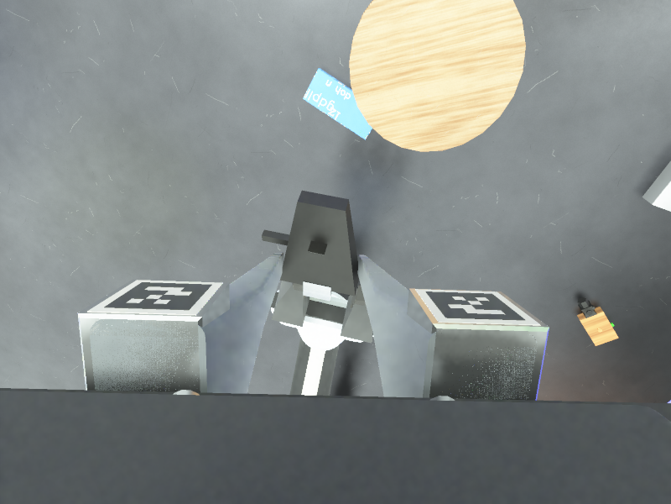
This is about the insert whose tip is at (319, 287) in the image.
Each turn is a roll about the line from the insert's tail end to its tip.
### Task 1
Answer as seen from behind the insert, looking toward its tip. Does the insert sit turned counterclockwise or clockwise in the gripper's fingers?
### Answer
Clockwise
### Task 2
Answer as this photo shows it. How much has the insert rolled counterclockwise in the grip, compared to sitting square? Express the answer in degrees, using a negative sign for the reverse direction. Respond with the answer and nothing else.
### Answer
-12
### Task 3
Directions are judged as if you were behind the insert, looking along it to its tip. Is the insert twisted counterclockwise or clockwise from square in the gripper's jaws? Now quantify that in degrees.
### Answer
12 deg clockwise
